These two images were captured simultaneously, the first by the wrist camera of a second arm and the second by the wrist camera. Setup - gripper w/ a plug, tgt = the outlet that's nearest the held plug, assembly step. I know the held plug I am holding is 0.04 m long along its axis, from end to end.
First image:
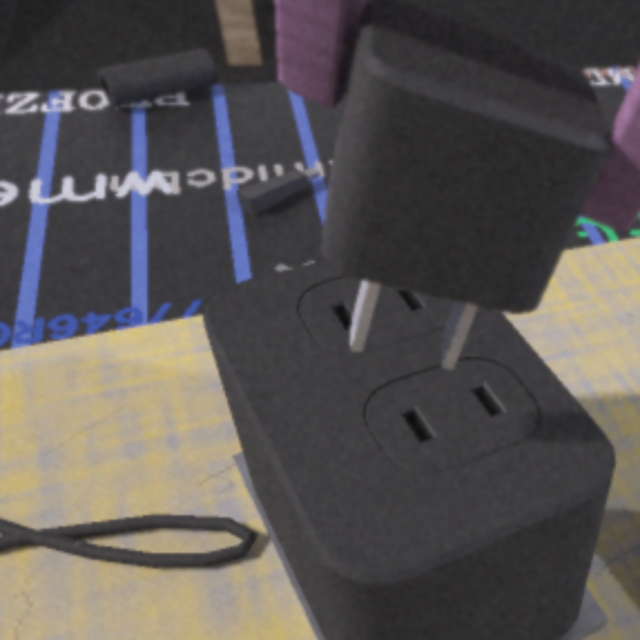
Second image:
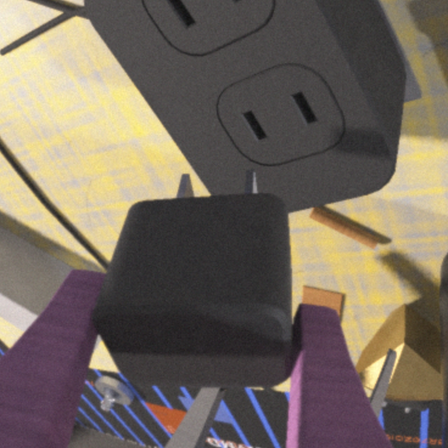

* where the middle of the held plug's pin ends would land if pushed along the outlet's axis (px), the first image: (407, 435)
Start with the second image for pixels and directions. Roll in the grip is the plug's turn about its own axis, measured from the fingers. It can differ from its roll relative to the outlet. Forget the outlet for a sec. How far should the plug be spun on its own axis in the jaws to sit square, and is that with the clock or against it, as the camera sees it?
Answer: 15 degrees with the clock
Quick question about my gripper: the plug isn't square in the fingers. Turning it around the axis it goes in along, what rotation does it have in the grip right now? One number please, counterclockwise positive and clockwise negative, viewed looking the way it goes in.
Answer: 15°
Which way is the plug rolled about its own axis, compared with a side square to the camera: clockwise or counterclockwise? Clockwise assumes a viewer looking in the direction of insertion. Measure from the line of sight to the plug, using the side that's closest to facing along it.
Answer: counterclockwise
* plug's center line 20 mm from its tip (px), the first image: (440, 227)
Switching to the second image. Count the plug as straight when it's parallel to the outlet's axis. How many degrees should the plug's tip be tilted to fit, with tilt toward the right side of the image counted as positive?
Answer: 13°
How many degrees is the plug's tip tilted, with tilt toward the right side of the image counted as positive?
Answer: -13°
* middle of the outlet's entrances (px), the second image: (278, 118)
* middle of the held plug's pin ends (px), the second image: (220, 183)
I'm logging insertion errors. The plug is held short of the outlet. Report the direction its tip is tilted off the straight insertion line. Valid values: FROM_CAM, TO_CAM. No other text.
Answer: FROM_CAM
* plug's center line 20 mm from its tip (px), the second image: (209, 253)
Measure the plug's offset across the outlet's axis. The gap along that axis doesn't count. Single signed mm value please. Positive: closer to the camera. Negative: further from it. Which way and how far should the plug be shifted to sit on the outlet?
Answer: 8.1
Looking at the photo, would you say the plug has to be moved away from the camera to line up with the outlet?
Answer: No
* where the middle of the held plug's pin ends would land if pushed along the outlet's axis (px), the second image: (249, 135)
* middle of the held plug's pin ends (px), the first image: (402, 347)
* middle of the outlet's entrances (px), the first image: (453, 411)
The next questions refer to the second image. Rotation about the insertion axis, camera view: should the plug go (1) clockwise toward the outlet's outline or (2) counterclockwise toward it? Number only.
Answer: 2
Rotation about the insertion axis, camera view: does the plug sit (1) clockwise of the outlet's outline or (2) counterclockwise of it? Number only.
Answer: 1
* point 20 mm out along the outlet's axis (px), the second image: (250, 170)
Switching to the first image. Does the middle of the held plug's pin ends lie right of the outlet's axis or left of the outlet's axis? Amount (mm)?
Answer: 7.3 mm left
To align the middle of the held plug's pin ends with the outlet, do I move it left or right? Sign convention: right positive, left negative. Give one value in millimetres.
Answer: 7.3
